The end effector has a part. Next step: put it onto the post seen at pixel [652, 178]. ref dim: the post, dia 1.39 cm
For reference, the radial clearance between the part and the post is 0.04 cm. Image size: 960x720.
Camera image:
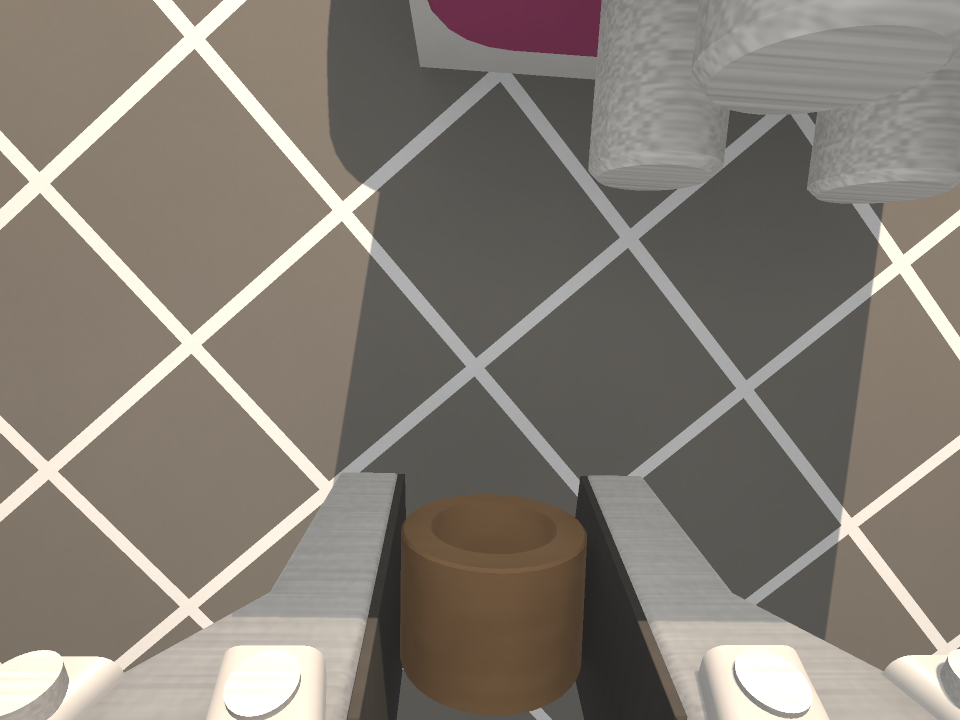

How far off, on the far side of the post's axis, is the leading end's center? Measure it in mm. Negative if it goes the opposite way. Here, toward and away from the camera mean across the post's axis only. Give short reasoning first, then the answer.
Leading end at (493, 524), post at (652, 178)
Gap along the axis ≈ 39.8 mm
Pushed straight on, it lands at (515, 166)
Its miss has a component of 11.1 px to the near side
Scale that way ≈ 2.34 px/mm
Offset = 11.1 / 2.34 = 4.7 mm
Answer: -4.7
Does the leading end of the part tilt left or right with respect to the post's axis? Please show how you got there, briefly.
Leading end at (493, 524)
10 mm back along its center line: (491, 606)
If it were straight, that would be at (488, 604)
The difference has a component of 3.0 px right
At about 8.44 px/mm, that's 3.0 / 8.44 = 0.4 mm
Its rear end leans asin(0.4 / 10) = 2° that way, so its leading end points left
Answer: left
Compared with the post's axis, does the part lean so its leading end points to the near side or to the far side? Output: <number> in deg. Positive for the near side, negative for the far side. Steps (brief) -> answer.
Leading end at (493, 524)
10 mm back along its center line: (491, 606)
If it were straight, that would be at (488, 604)
The difference has a component of 1.6 px to the near side
At about 5.09 px/mm, that's 1.6 / 5.09 = 0.3 mm
Its rear end leans asin(0.3 / 10) = 2° that way, so its leading end points to the far side
Answer: -2
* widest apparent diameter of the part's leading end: 185 px
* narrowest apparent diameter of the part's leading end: 76 px
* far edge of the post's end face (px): (644, 190)
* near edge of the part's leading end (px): (476, 568)
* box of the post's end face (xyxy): [597, 164, 711, 190]
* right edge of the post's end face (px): (709, 179)
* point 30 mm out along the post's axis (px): (626, 444)
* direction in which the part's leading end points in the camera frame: [0.02, -0.99, -0.10]
